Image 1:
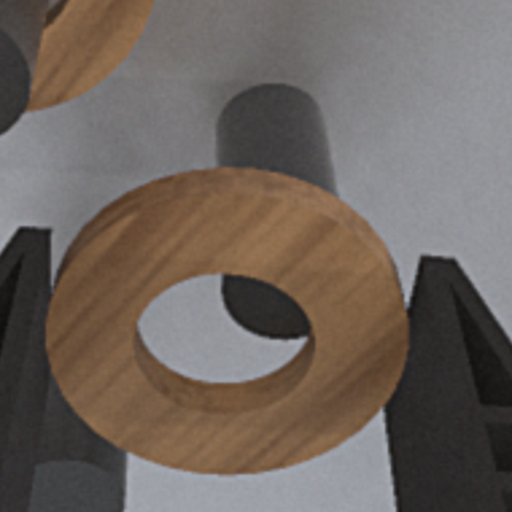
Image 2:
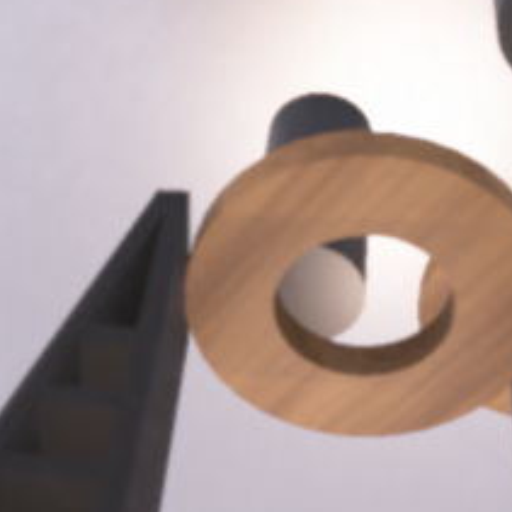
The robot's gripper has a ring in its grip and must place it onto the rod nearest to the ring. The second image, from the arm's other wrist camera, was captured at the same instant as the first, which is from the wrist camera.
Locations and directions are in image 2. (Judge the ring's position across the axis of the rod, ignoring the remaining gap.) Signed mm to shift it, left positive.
5.5 mm
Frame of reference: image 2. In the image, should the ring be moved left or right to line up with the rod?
Left
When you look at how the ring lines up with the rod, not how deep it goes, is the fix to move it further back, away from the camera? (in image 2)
Yes
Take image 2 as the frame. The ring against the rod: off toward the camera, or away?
toward the camera
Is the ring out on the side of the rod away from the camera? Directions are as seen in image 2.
No
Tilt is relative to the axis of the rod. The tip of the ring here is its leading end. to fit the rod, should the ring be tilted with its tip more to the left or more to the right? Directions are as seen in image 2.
right
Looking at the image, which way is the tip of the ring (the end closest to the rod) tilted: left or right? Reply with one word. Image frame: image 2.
left
